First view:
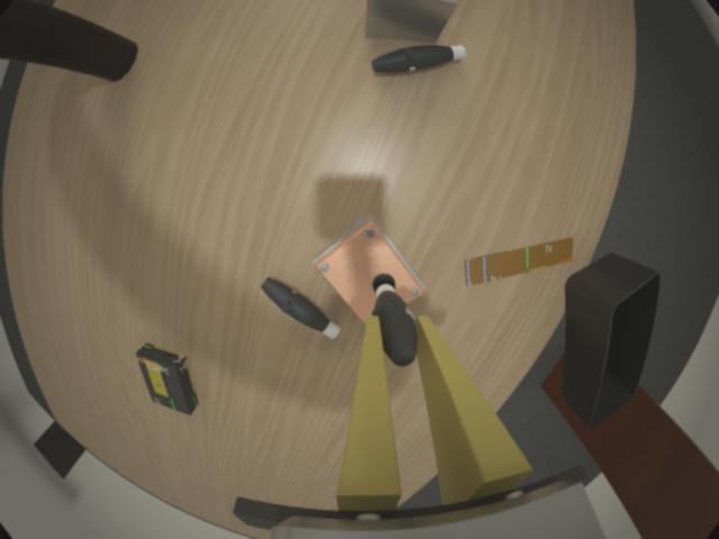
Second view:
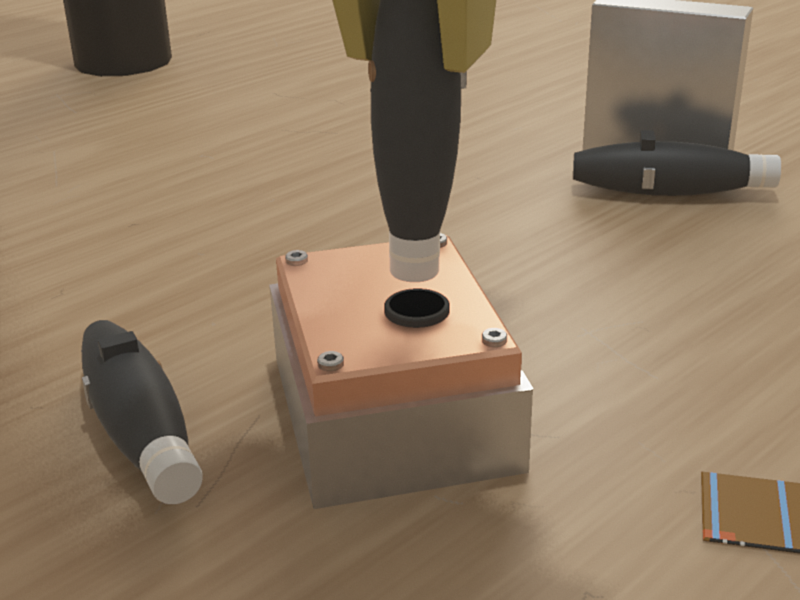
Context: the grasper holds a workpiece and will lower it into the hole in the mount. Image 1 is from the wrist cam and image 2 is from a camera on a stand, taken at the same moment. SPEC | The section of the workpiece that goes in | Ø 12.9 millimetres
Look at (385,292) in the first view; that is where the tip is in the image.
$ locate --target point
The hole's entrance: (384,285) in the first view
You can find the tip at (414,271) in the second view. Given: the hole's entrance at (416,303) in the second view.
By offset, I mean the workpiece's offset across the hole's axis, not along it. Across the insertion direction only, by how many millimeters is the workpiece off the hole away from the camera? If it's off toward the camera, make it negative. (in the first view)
+1.7 mm
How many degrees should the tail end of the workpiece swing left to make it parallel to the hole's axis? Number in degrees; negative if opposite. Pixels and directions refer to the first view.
1
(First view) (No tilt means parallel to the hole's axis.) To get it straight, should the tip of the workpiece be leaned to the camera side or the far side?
Lean it 2° to the camera side.
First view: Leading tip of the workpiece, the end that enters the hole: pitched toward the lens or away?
Away
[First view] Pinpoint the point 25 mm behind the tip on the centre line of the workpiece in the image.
(389,307)
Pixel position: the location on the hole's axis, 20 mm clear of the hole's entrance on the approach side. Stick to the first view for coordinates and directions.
(386,296)
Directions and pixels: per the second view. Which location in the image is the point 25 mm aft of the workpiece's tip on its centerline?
(415,180)
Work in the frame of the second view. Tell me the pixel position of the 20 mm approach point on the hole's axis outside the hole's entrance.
(415,234)
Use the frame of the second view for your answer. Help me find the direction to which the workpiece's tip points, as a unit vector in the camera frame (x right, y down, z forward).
[0.00, 0.88, 0.47]
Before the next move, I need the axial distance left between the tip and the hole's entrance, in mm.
10.3
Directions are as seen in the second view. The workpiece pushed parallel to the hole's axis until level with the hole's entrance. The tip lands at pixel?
(414,306)
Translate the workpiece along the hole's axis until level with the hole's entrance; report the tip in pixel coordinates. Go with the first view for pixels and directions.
(384,287)
